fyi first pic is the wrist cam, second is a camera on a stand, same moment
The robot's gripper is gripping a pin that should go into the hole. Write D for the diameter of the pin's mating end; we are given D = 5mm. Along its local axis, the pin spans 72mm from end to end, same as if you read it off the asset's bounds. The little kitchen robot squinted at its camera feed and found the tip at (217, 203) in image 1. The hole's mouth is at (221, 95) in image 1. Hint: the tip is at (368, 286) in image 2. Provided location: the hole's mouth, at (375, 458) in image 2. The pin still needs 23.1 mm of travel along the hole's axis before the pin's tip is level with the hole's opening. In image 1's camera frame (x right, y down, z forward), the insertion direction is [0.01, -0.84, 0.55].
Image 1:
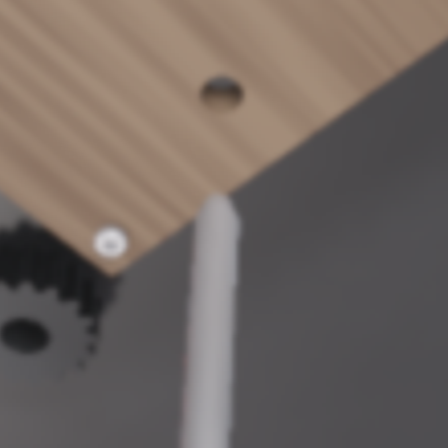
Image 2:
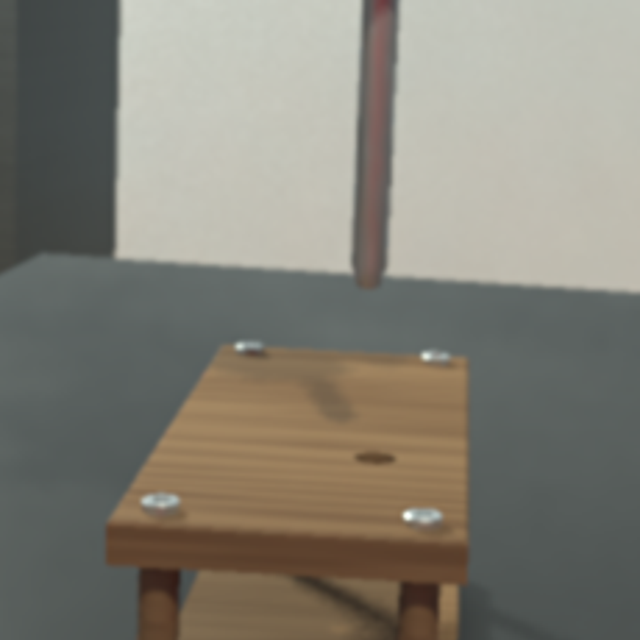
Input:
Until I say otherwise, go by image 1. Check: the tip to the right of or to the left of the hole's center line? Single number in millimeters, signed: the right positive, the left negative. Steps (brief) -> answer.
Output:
Tip at (217, 203), hole at (221, 95)
Gap along the axis ≈ 23.1 mm
Pushed straight in, it lands at (219, 79)
Its miss has a component of 2.8 px to the left
Scale that way ≈ 7.87 px/mm
Offset = 2.8 / 7.87 = 0.4 mm
=> -0.4

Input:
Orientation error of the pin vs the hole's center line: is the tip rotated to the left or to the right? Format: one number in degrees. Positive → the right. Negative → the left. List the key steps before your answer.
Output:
Tip at (217, 203)
30 mm back along its center line: (206, 403)
If it were straight, that would be at (214, 398)
The difference has a component of 7.9 px to the left
At about 9.51 px/mm, that's 7.9 / 9.51 = 0.8 mm
Its rear end leans asin(0.8 / 30) = 2° that way, so its tip points to the right
=> 2

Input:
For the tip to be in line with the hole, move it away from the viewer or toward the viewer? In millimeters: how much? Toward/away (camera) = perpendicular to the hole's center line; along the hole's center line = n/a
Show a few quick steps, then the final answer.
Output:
Image 1: tip at (217, 203), hole at (221, 95)
Image 2: tip at (368, 286), hole at (375, 458)
Let g be the gap along the axis, d the offset away from image 1's camera, and s the offset to the right in image 1
s ≈ -0.4 mm
In image 1 it looks 12.0 mm out along the axis: 0.6 g + 0.8 d = 12.0
In image 2 it looks 22.7 mm out along the axis: 0.96 g - 0.19 d + 0.19 s = 22.7
Solving: g = 23.2 mm, d = -2.4 mm
=> Away, 2.4 mm
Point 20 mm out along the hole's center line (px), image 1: (220, 201)
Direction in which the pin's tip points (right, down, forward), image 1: [0.04, -0.85, 0.53]
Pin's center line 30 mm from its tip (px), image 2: (378, 60)
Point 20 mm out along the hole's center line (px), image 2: (381, 312)
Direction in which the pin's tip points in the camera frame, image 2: [-0.05, 0.98, 0.21]
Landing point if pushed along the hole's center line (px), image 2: (361, 454)
